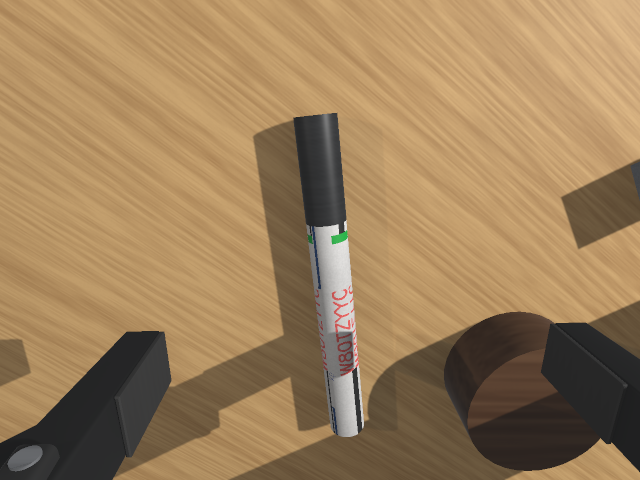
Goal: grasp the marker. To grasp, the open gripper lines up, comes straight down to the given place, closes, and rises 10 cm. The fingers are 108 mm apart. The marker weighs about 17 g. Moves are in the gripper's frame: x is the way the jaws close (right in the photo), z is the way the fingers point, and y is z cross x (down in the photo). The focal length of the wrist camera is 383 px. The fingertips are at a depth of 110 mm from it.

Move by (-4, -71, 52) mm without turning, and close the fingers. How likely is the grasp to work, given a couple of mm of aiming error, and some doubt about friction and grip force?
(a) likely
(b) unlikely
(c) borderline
c

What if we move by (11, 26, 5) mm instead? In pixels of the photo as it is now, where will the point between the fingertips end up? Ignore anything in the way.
(387, 411)

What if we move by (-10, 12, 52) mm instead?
(320, 305)
